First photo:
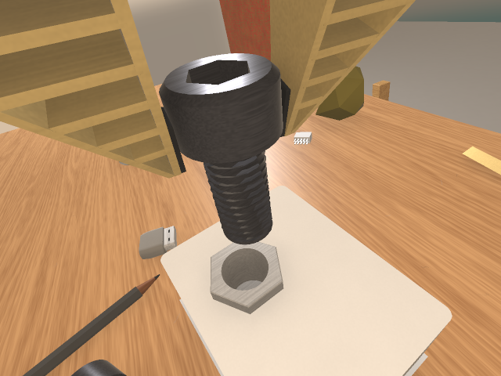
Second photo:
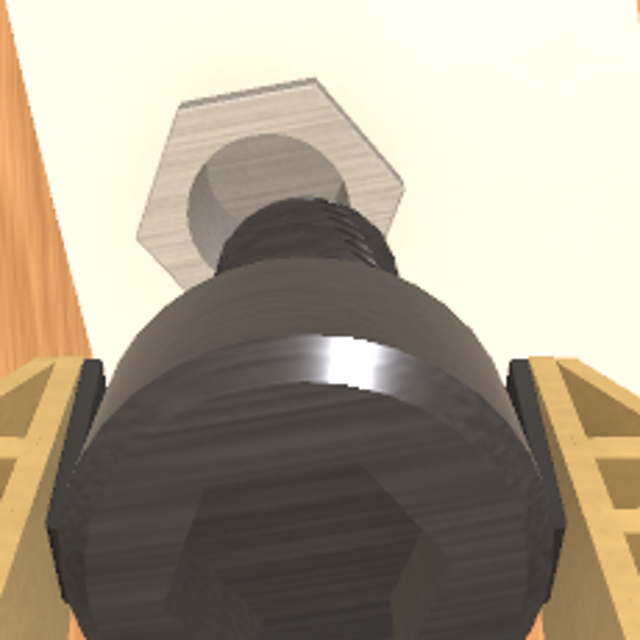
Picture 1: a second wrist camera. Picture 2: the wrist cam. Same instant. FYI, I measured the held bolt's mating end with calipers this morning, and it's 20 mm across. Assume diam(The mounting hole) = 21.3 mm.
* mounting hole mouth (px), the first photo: (244, 268)
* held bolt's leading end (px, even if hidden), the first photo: (247, 225)
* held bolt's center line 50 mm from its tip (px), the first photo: (224, 104)
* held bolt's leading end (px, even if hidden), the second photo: (306, 281)
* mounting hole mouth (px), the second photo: (268, 214)
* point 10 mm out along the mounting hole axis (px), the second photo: (265, 235)
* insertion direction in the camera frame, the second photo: [0.00, -0.34, 0.94]
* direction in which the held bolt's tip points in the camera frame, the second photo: [0.00, -0.33, 0.94]
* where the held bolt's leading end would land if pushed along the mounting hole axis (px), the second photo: (306, 216)
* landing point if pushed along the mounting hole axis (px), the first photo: (255, 263)
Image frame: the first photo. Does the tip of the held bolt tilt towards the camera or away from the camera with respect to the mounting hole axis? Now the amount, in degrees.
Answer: 0°
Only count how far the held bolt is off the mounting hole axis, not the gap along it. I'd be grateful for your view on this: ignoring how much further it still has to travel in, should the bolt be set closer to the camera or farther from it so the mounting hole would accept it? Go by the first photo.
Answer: closer
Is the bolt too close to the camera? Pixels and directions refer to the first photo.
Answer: No.
